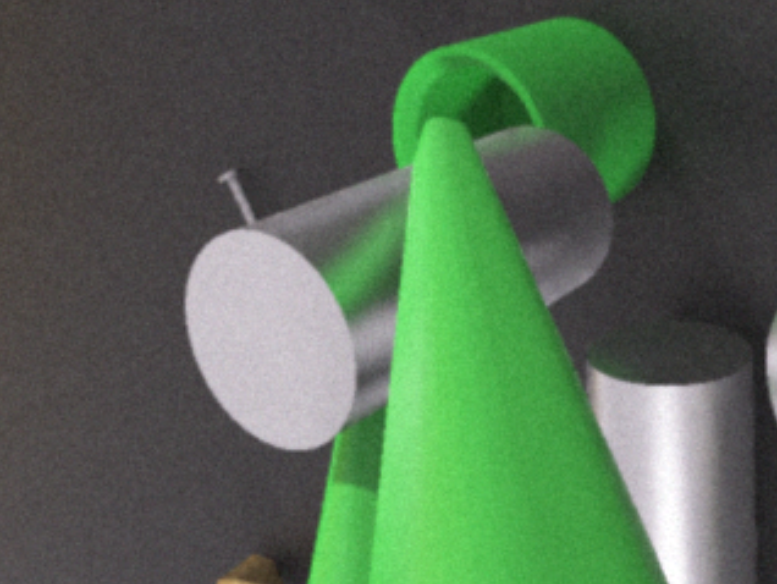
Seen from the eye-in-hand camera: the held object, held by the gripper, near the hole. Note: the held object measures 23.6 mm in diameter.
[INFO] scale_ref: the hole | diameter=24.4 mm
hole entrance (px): x=467, y=151
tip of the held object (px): x=535, y=210
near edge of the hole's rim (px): x=525, y=127
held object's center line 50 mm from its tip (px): x=288, y=331
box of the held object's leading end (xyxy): [464, 126, 612, 292]
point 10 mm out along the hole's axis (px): x=419, y=168
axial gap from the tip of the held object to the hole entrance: 1.9 mm
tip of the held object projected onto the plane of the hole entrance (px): x=543, y=207

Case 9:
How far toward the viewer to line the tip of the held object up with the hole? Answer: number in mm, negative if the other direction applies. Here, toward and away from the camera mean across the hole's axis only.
-10.1

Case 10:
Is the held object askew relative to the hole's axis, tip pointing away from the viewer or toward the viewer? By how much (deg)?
away, 9 deg

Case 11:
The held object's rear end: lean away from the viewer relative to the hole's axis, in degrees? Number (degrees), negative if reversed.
-9
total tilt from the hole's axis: 9 deg
